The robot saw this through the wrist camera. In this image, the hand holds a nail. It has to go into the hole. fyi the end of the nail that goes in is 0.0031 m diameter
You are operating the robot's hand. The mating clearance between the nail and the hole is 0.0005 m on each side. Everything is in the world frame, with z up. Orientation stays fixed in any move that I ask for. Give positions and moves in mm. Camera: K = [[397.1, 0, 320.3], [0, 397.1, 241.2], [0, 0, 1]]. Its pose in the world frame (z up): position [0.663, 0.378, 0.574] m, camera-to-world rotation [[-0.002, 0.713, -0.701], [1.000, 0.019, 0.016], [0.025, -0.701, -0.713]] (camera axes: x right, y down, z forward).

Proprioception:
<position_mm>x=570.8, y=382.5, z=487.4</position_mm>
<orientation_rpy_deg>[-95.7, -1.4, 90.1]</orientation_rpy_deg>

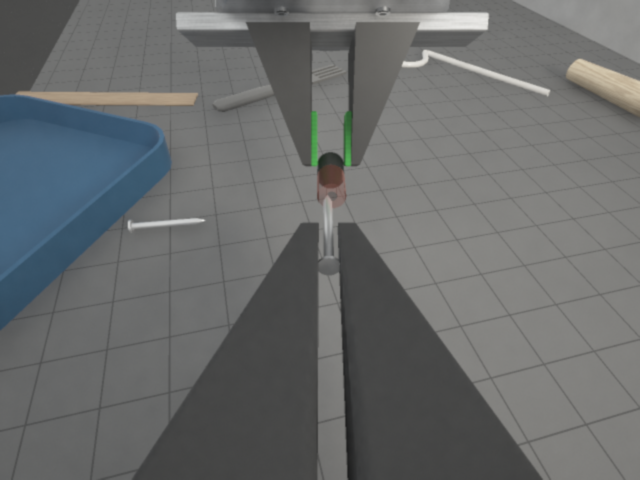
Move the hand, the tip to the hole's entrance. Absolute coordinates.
x=570.1, y=384.1, z=486.3

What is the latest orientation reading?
[-95.7, -1.4, 90.1]
